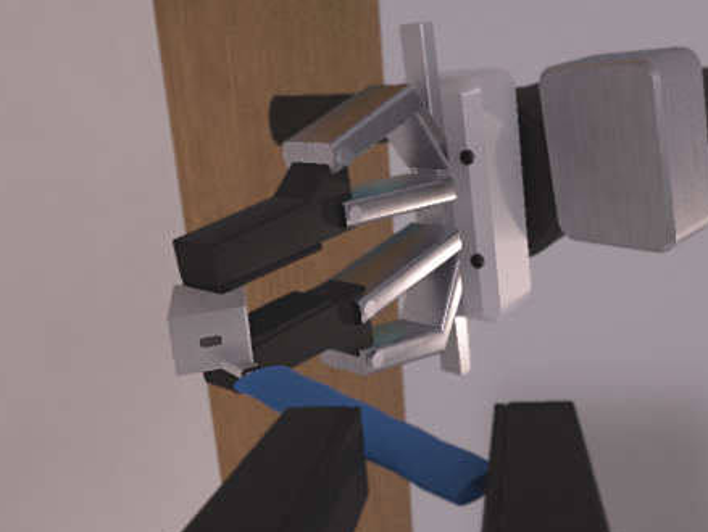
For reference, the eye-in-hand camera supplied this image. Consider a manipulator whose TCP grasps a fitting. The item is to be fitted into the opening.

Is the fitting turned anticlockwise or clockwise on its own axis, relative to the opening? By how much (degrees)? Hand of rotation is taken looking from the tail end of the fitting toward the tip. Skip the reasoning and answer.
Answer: 8 deg clockwise
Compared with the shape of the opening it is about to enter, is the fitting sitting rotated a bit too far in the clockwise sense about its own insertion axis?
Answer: Yes
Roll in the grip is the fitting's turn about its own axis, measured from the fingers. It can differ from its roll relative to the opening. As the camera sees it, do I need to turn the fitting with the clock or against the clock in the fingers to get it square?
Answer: against
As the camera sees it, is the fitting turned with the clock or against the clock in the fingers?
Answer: with
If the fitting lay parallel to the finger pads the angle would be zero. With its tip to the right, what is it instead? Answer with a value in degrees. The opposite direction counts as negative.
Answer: -54
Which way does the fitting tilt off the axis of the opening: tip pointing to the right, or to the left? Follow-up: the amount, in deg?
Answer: 31 deg left
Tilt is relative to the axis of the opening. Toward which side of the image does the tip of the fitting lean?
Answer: Left
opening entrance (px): (211, 341)
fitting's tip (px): (230, 362)
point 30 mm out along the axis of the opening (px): (208, 408)
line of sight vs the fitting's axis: 37 deg
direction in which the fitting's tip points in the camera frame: [-0.77, -0.15, 0.62]
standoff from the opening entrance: 12.5 mm
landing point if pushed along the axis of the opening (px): (229, 338)
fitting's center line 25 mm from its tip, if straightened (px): (232, 424)
